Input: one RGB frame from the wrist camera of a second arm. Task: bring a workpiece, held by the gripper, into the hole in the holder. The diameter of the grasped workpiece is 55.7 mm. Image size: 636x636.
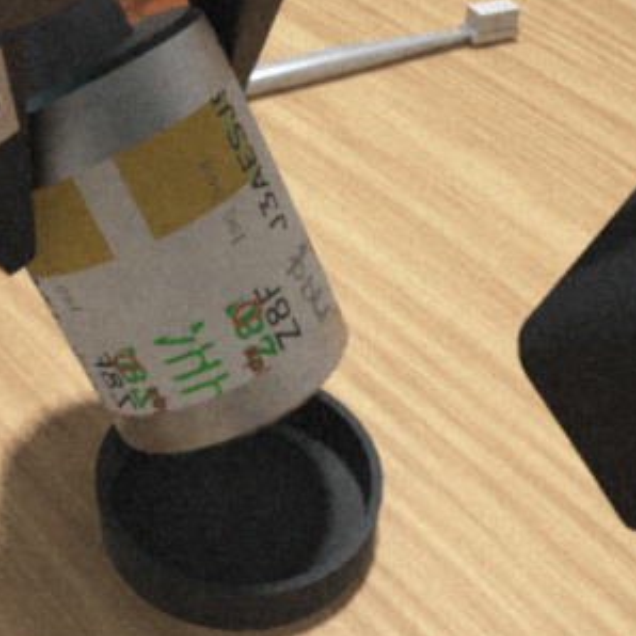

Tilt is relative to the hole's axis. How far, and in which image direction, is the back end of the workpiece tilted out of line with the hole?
26° to the left
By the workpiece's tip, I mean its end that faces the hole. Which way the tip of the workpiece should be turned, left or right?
It should be turned to the left.
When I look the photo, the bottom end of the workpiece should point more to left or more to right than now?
left
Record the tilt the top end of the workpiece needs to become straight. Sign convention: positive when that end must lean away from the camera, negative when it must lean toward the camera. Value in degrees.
-19°
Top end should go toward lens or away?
toward
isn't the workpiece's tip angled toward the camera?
yes
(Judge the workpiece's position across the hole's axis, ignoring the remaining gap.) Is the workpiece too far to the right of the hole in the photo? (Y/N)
N
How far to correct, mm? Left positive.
-2 mm
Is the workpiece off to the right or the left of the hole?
It's off to the left.
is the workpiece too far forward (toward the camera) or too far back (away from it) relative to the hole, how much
too far back, 7 mm
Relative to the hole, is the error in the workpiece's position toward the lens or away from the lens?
Away from the lens
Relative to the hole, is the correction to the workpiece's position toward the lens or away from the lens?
Toward the lens
